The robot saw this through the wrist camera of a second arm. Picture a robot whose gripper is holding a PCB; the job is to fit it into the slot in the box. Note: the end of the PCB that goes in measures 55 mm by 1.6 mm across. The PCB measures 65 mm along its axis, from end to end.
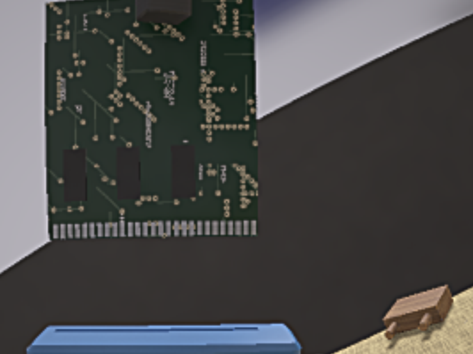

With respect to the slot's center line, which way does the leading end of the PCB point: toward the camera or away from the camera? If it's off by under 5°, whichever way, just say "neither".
neither
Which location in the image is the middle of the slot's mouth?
(155, 330)
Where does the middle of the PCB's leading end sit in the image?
(151, 237)
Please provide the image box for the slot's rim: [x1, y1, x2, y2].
[53, 327, 258, 331]
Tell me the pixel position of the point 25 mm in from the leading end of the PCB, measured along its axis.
(149, 140)
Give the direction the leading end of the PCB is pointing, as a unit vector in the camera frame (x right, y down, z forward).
[0.02, 0.98, 0.22]
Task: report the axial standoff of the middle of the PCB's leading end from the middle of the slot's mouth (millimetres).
25.2
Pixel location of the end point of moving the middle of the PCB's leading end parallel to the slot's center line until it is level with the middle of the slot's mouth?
(154, 330)
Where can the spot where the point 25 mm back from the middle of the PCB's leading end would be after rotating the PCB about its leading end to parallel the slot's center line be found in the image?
(149, 140)
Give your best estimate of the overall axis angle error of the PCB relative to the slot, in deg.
0.2
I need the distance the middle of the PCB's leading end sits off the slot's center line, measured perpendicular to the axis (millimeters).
0.2
